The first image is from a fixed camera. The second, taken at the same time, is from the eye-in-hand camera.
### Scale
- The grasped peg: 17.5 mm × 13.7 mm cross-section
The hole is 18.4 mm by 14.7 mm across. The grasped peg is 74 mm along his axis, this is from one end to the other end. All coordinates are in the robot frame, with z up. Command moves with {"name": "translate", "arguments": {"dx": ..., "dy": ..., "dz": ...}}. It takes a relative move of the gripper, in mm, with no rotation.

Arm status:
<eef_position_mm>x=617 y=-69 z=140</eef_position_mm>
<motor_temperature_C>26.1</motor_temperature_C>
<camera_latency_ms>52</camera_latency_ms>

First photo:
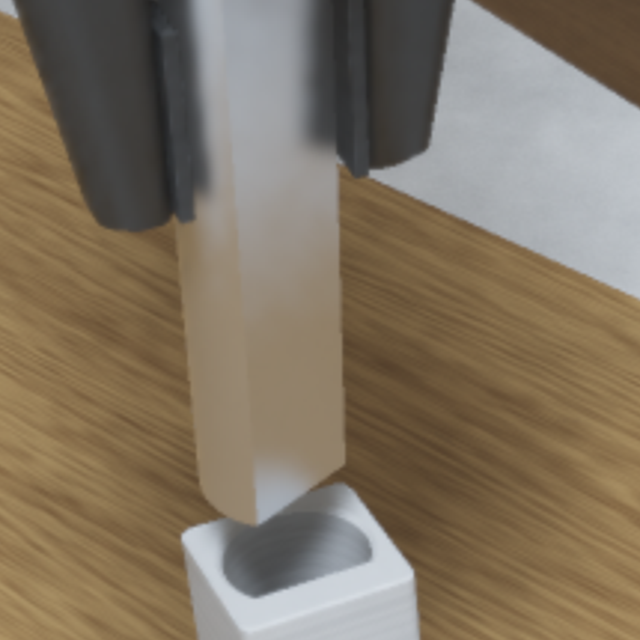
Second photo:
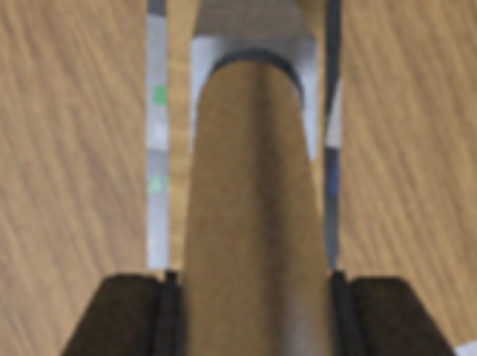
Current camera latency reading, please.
52 ms
